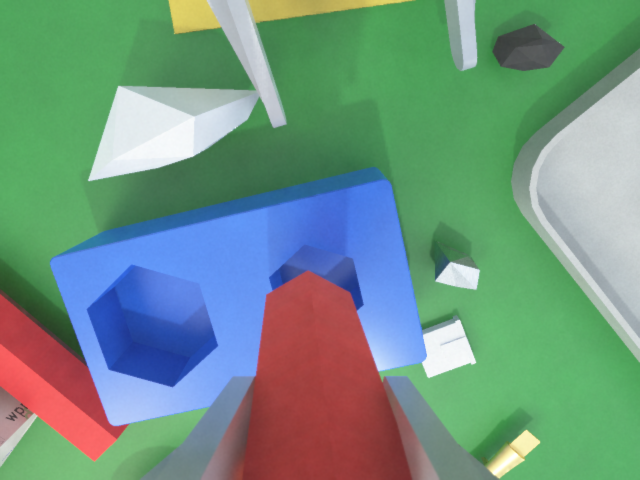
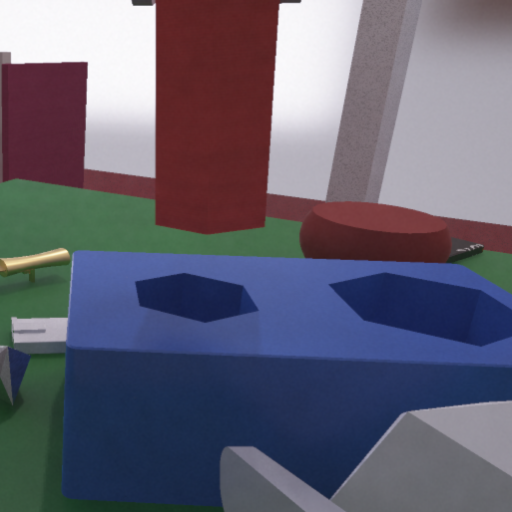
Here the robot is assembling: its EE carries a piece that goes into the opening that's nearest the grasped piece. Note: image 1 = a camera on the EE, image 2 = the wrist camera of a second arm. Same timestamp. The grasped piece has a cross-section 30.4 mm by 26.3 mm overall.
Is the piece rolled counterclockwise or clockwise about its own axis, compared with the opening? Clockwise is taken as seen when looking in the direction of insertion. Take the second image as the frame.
clockwise
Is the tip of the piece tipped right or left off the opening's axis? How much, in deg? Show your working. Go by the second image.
Tip at (210, 218)
30 mm back along its center line: (214, 97)
If it were straight, that would be at (224, 97)
The difference has a component of 10.2 px left
At about 4.28 px/mm, that's 10.2 / 4.28 = 2.4 mm
Its tail end leans asin(2.4 / 30) = 5° that way, so its tip points right
Answer: 5° right
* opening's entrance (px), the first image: (316, 291)
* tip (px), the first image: (308, 316)
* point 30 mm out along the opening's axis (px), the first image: (313, 324)
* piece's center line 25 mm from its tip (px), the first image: (312, 350)
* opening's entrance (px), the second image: (193, 295)
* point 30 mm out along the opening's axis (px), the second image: (206, 185)
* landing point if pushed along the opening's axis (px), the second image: (201, 295)
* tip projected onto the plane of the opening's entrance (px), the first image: (311, 293)
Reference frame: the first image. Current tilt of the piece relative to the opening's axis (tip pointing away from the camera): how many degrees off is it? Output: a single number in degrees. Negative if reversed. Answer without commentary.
1
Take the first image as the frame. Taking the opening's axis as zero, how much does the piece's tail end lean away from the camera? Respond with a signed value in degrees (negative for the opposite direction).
-1
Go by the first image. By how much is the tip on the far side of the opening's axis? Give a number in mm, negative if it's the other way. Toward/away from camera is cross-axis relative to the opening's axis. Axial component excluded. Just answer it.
1.1
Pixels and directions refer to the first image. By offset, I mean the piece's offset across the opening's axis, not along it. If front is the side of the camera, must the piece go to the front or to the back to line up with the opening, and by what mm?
To the front, 1.1 mm.
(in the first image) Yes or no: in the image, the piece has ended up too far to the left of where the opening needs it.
Yes
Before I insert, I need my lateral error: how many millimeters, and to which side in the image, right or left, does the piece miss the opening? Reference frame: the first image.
1.8 mm, left
